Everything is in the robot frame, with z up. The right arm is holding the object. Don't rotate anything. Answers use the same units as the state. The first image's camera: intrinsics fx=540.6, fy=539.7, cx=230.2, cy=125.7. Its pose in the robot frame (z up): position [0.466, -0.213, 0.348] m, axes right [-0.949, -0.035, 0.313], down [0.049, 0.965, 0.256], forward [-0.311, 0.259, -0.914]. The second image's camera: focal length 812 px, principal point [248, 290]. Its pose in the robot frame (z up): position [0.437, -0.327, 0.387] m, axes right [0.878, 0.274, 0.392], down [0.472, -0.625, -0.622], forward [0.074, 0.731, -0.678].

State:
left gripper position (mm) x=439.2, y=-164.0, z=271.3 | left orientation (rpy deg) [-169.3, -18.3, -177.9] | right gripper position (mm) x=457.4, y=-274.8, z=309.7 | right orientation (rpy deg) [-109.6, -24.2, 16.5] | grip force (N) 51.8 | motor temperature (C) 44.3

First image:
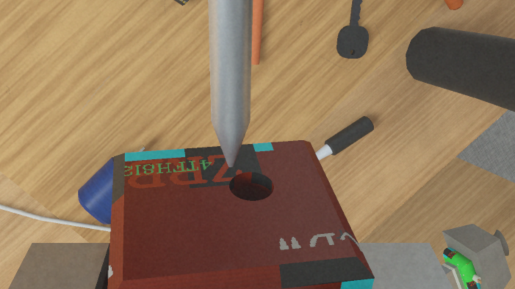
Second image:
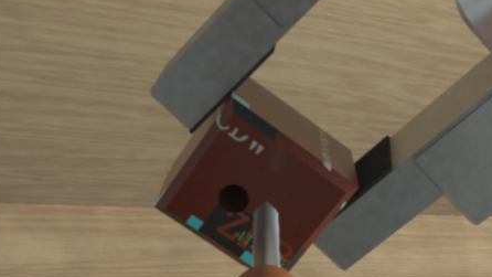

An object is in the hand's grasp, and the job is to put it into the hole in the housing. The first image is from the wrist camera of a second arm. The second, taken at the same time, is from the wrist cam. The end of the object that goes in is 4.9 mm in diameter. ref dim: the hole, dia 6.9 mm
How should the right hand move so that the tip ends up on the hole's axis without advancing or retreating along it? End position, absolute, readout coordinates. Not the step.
x=452.2, y=-277.1, z=304.3
